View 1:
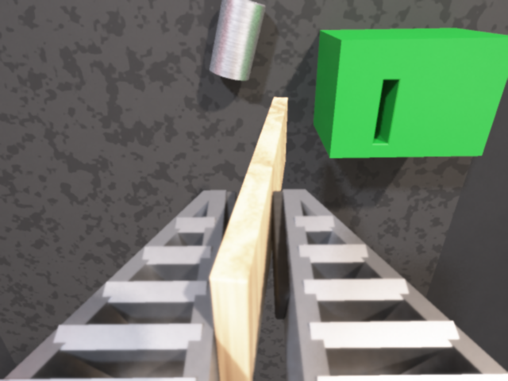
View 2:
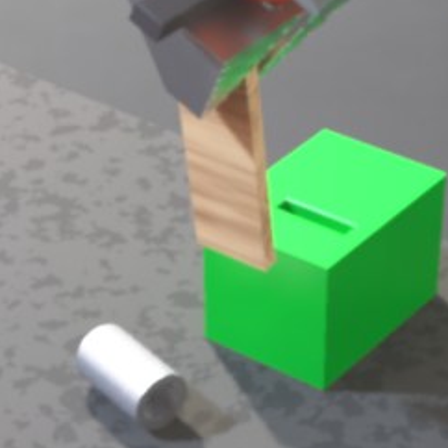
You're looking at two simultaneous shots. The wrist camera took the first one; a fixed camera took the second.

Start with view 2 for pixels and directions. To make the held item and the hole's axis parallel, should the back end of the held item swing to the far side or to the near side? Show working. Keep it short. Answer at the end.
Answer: If it were straight, the held item would be seen about 56° from end-on
It's seen about 49° from end-on
Its back end leans 56 - 49 = 7° to the near side, so its leading end points to the far side
Answer: far side

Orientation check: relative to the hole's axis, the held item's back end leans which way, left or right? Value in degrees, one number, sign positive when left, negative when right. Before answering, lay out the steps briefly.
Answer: Leading end at (236, 252)
30 mm back along its center line: (226, 167)
If it were straight, that would be at (236, 159)
The difference has a component of 9.3 px left
At about 3.78 px/mm, that's 9.3 / 3.78 = 2.5 mm
Its back end leans asin(2.5 / 30) = 5° that way, so its leading end points right
Answer: 5

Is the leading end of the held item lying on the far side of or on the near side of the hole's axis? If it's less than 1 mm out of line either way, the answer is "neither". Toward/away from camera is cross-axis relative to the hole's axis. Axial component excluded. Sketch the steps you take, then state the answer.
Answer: View 2: leading end at (236, 252), hole at (315, 216)
View 1: leading end at (279, 130), hole at (385, 113)
Let g be the gap along the axis, d the offset away from view 2's camera, and s the offset to the right in view 2
s ≈ -22.1 mm
In view 2 it looks -10.3 mm out along the axis: 0.84 g + 0.55 d + 0.01 s = -10.3
In view 1 it looks 27.1 mm across the axis (down is positive): -0.96 d + 0.29 s = 27.1
Solving: g = 10.9 mm, d = -34.9 mm
Answer: near side
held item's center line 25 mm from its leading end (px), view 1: (273, 158)
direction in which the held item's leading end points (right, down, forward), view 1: [0.14, -0.48, 0.87]
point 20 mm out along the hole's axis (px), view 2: (316, 157)
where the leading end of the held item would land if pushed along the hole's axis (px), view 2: (236, 284)
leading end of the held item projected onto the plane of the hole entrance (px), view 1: (277, 121)
